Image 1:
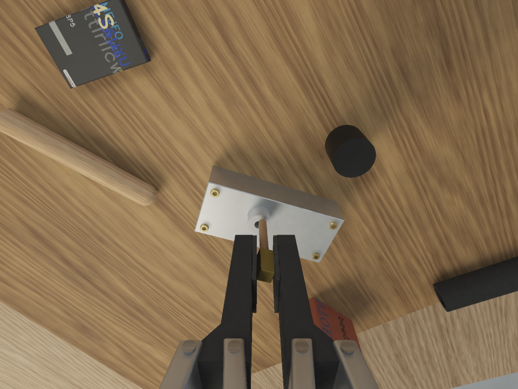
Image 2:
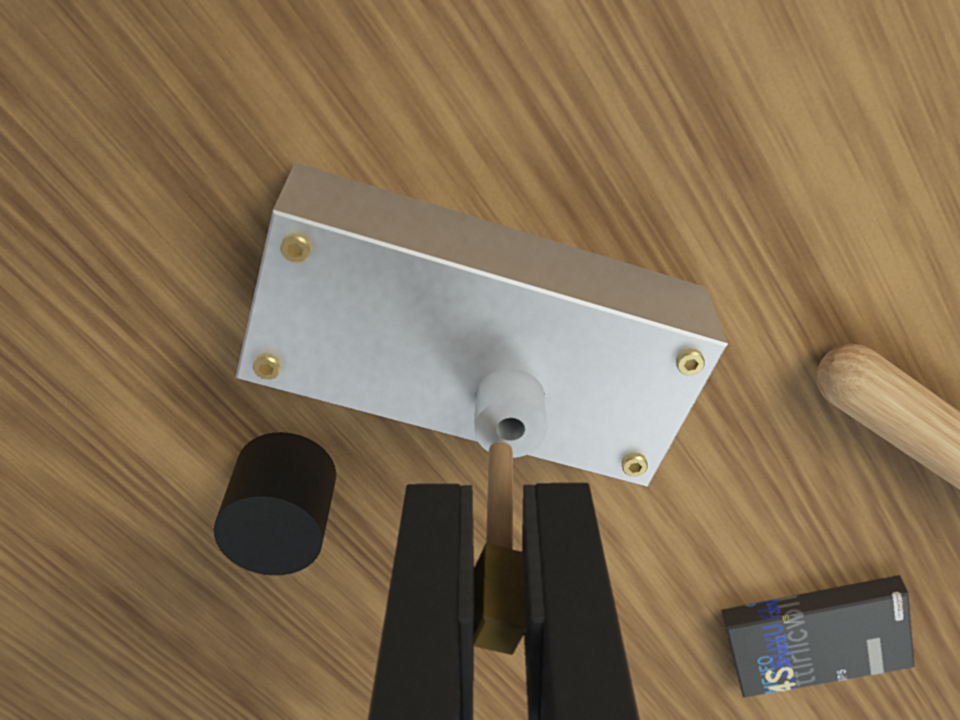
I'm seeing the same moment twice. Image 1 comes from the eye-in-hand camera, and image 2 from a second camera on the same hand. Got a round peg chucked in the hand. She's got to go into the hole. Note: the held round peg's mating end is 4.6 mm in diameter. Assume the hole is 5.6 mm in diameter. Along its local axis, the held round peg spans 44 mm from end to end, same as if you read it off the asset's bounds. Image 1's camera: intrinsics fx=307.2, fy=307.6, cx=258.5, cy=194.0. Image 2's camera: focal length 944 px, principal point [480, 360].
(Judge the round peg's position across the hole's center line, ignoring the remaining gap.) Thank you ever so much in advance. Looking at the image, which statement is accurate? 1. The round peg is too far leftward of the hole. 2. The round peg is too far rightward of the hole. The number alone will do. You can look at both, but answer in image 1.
2
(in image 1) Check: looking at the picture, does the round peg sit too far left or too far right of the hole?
Too far right
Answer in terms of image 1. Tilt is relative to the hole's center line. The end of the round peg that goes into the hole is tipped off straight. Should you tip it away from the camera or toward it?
toward
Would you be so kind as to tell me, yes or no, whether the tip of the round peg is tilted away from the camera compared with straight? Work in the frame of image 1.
Yes
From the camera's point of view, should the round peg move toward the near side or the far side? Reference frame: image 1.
Toward the far side.
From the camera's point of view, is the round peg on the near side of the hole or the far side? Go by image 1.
The near side.
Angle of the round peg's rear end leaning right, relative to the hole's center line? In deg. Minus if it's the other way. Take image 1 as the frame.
1
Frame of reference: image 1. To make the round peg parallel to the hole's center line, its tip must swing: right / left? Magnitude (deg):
1° right
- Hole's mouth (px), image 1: [259, 224]
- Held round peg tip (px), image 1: [262, 222]
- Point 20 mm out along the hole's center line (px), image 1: [259, 247]
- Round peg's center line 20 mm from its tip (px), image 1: [263, 244]
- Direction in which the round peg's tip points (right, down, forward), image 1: [-0.03, -0.49, 0.87]
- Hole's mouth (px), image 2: [510, 429]
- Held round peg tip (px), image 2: [500, 450]
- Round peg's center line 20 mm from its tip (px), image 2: [499, 526]
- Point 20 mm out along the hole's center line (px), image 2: [512, 500]
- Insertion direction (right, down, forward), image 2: [0.01, -0.55, 0.83]
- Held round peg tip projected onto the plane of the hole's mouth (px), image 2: [500, 443]
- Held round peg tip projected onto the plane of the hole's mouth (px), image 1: [262, 220]
